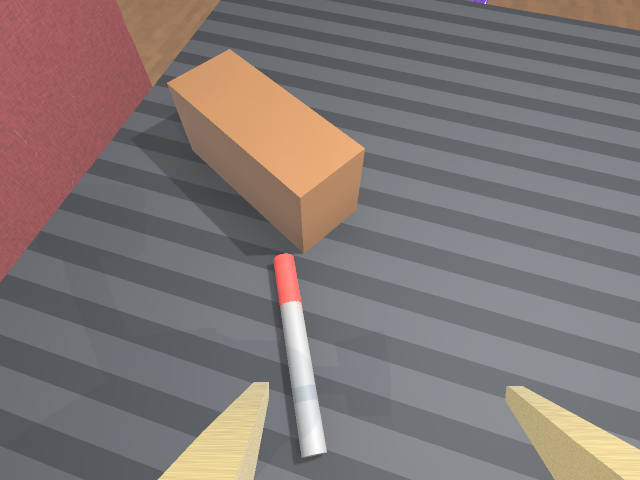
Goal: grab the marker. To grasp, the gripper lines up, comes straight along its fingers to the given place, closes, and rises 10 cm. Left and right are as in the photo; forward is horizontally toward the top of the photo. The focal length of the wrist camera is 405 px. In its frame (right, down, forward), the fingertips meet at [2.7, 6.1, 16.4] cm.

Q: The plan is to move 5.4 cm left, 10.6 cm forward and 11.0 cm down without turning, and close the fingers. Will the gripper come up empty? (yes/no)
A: no
